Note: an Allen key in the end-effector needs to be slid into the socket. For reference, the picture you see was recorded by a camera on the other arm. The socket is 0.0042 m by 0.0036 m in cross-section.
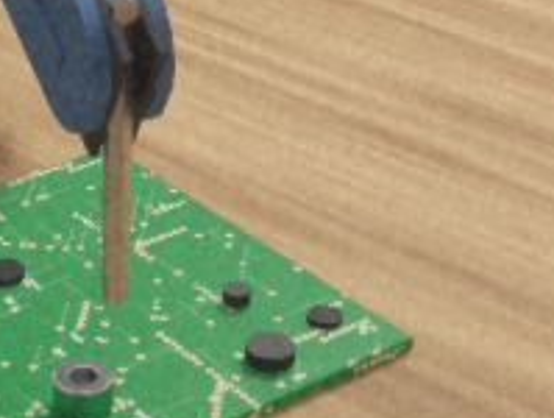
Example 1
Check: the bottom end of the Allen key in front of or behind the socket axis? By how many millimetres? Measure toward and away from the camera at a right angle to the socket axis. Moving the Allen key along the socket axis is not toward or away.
behind, 2 mm

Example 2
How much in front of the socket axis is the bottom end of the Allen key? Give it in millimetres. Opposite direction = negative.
-2

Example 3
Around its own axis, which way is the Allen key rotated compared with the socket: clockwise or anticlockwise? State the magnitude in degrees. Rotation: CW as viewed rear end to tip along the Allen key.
Hard to tell from this view: somewhere between 42° clockwise and 0°. I'd look again from closer, or from another side.

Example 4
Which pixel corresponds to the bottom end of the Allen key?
(114, 299)

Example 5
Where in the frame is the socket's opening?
(83, 374)

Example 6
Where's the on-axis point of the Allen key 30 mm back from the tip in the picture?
(118, 82)

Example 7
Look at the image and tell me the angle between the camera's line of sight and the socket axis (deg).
55°

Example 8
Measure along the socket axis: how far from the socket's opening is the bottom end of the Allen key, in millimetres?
10 mm

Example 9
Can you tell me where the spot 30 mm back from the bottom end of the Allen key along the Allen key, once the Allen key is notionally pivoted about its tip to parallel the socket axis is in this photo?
(119, 81)

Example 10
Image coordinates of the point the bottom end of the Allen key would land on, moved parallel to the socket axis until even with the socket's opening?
(113, 367)

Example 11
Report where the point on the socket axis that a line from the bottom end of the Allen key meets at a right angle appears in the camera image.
(83, 305)

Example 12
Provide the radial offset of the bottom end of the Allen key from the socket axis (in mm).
4 mm
